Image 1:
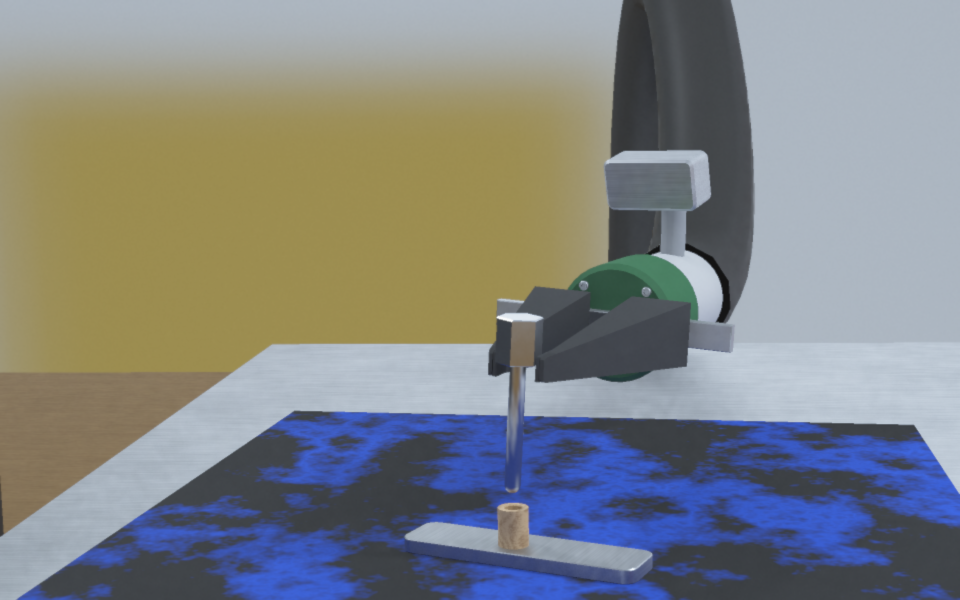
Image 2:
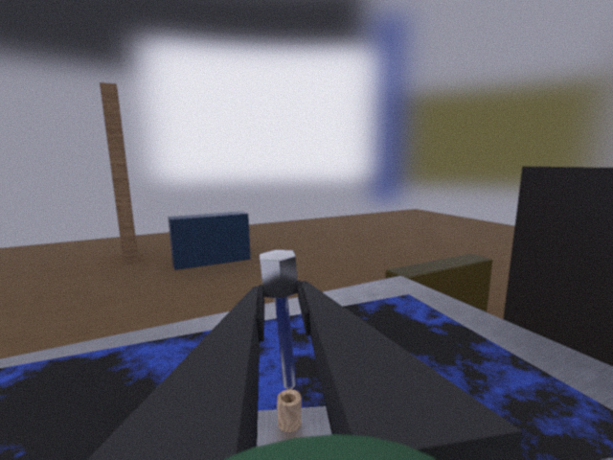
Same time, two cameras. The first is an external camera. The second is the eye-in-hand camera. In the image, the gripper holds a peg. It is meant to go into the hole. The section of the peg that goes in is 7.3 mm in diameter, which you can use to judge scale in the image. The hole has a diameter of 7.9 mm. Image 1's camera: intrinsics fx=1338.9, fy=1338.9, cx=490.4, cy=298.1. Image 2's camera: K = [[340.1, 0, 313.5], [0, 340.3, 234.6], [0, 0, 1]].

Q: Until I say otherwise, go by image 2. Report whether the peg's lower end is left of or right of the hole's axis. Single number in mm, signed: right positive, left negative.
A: +0.5
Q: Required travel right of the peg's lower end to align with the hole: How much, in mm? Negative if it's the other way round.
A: -0.5
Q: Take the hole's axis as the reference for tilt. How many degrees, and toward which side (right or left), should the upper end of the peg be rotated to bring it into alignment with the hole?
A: 3.6° to the right
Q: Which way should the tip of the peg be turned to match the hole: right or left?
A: Left
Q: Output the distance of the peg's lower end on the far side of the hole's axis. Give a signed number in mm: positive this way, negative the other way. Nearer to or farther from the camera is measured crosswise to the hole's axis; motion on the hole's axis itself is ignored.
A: -0.4
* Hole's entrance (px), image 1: [513, 507]
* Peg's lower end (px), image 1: [512, 492]
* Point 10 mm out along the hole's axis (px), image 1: [512, 485]
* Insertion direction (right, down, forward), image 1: [0.01, 0.99, 0.13]
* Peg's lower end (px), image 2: [289, 388]
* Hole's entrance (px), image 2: [289, 397]
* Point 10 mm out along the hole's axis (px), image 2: [288, 382]
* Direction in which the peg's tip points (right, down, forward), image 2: [0.07, 0.97, 0.22]
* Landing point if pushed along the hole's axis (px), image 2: [290, 398]
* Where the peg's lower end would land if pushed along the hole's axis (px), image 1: [512, 506]
